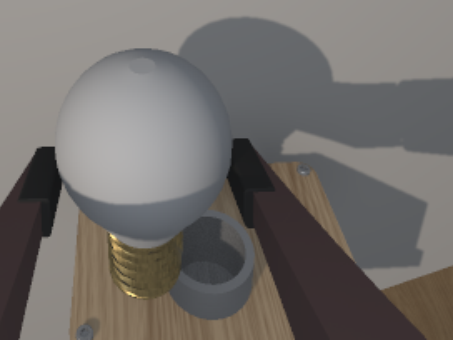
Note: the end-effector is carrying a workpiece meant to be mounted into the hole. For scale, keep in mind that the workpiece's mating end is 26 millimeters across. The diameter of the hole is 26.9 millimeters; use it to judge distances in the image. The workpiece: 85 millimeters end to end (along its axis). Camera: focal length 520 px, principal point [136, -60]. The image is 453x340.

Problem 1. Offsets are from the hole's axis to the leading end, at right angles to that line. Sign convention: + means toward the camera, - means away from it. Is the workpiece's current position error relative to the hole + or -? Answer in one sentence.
The error is +.

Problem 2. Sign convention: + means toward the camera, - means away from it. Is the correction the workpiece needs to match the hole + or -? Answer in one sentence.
The correction is -.

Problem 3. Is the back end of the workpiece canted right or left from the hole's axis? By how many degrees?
0°

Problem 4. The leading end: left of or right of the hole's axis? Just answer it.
Left

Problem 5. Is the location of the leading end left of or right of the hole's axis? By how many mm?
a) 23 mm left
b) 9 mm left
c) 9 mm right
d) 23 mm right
a
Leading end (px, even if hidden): [145, 264]
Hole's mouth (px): [208, 248]
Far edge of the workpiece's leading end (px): [147, 234]
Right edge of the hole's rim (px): [245, 250]
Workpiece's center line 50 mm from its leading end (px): [143, 157]
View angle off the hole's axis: 37°
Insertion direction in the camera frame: [0.02, 0.92, 0.39]
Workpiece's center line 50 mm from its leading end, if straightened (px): [142, 157]
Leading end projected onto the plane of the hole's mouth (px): [145, 270]
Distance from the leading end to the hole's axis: 25 mm
